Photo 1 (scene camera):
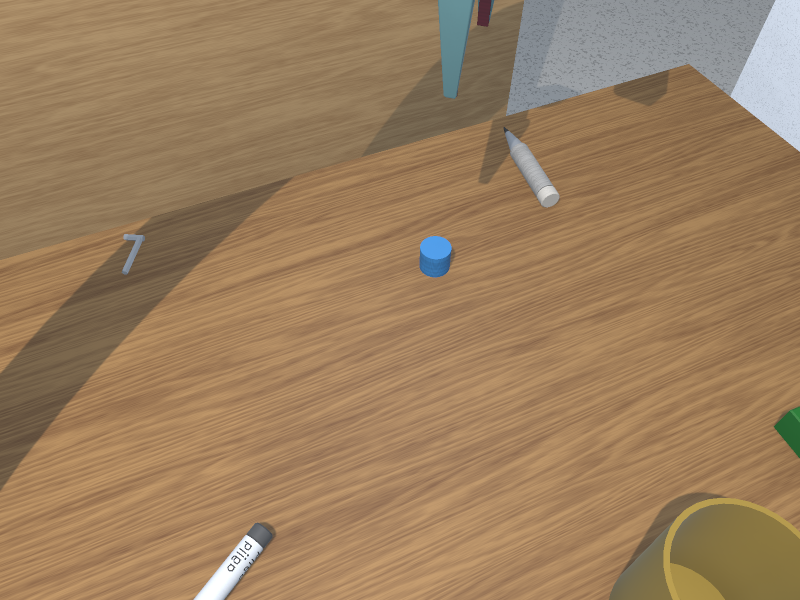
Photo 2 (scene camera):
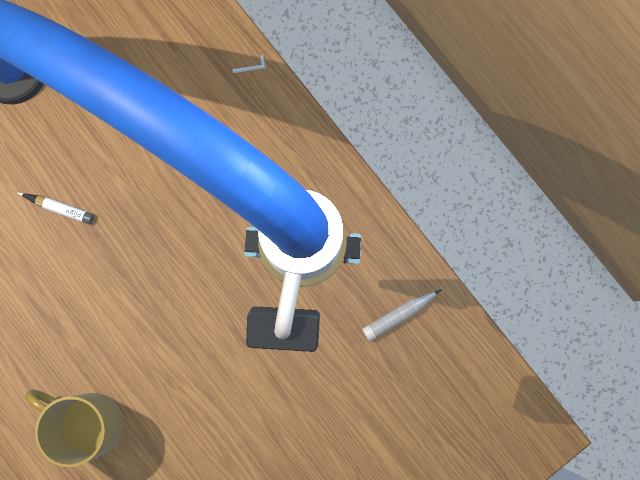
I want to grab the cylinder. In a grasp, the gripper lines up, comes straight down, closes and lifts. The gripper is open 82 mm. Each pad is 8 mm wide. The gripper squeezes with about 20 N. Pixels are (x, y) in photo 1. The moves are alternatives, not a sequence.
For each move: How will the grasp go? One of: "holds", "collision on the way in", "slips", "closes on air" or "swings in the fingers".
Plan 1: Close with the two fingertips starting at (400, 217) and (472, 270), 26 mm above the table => closes on air
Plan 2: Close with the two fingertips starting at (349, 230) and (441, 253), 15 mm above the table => collision on the way in
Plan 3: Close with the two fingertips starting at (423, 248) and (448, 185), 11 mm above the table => collision on the way in
